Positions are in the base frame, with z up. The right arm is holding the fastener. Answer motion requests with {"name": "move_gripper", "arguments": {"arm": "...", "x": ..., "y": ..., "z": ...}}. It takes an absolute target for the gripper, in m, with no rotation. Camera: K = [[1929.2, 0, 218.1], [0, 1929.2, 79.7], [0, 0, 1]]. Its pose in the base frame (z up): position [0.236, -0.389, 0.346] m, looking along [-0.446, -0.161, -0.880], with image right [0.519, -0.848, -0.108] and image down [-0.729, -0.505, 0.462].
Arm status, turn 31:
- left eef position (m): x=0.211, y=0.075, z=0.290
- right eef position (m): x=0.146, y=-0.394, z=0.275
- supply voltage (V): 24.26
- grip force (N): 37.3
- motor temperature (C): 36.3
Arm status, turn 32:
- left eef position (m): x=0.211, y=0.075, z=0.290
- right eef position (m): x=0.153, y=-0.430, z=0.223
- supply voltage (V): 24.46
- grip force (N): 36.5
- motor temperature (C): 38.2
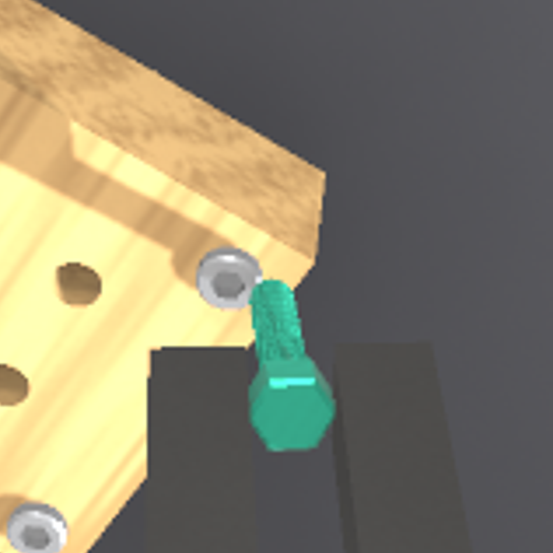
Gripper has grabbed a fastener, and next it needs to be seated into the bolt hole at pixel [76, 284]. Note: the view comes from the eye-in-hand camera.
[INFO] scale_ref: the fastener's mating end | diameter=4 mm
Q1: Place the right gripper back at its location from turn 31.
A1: {"name": "move_gripper", "arguments": {"arm": "right", "x": 0.146, "y": -0.394, "z": 0.275}}
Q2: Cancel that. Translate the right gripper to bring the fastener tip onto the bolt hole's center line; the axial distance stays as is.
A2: {"name": "move_gripper", "arguments": {"arm": "right", "x": 0.142, "y": -0.416, "z": 0.223}}
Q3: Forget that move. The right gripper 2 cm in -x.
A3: {"name": "move_gripper", "arguments": {"arm": "right", "x": 0.133, "y": -0.430, "z": 0.223}}
